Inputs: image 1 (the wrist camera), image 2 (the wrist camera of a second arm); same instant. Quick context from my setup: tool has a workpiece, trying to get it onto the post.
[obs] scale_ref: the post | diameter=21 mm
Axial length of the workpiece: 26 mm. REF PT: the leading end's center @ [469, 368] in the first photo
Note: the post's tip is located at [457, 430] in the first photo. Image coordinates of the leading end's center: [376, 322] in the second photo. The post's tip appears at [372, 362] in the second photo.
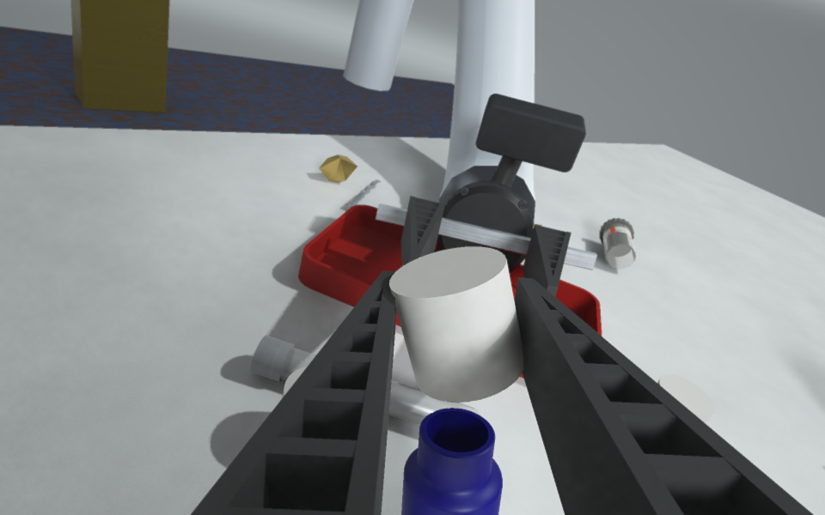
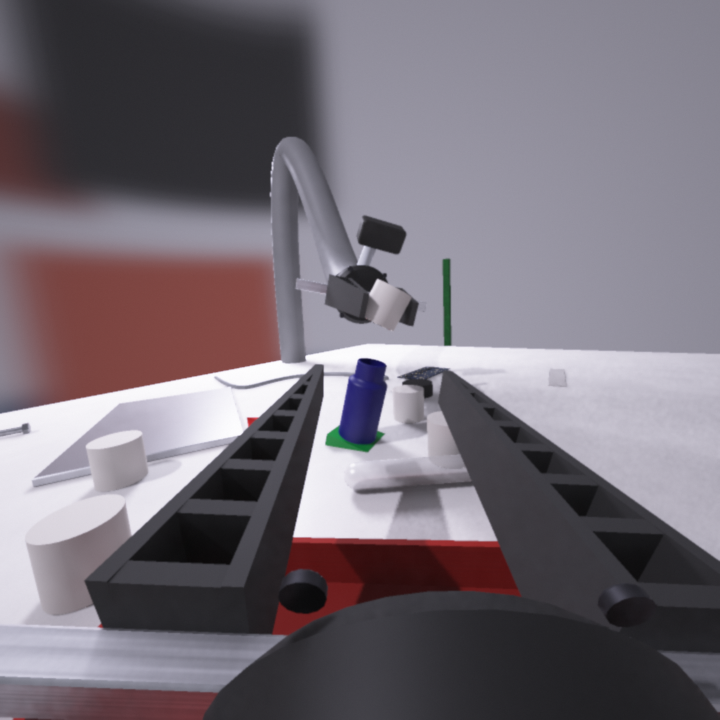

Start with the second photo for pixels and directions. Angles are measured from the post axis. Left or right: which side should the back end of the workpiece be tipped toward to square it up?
Left
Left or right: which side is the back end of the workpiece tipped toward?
Right
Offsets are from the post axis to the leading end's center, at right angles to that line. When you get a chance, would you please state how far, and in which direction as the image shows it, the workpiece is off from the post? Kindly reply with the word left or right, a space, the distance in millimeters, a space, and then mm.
left 3 mm
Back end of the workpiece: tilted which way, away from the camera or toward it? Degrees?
Away from the camera, 4°
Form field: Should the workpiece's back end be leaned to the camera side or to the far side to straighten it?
The back end should be leaned 4° to the camera side.
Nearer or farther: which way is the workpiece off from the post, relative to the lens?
Farther
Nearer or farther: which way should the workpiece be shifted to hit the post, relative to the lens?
Nearer
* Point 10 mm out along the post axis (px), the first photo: [460, 400]
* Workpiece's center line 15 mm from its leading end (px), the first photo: [457, 313]
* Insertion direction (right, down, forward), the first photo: [-0.05, 0.94, 0.35]
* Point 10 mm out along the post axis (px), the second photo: [375, 348]
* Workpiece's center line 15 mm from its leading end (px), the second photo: [386, 303]
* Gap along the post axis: 26 mm
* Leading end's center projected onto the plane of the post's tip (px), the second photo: [369, 358]
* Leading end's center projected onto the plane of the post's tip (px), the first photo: [460, 455]
